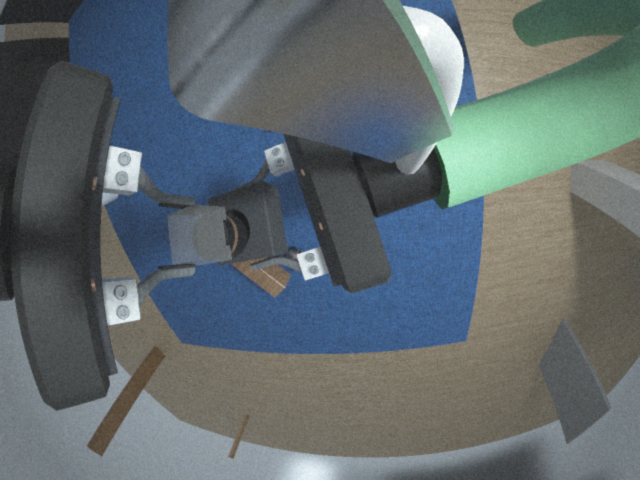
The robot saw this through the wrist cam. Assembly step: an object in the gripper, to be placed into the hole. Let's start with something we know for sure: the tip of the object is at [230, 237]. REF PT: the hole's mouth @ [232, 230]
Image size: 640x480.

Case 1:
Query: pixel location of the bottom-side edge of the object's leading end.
[230, 257]

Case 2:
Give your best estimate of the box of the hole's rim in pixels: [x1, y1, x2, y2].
[215, 209, 250, 252]

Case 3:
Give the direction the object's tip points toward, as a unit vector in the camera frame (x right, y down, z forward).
[0.26, 0.00, 0.97]

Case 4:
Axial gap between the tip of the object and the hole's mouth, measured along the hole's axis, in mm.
2.3 mm

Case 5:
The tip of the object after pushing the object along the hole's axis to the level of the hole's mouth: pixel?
[232, 237]

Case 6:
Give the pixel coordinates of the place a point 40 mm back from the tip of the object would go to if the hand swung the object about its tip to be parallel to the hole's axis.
[184, 239]

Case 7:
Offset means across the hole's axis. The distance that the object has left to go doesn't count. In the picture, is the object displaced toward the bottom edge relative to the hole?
Yes

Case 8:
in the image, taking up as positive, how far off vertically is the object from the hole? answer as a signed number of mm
-3.8 mm

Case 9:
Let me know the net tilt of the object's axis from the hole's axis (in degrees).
2 degrees
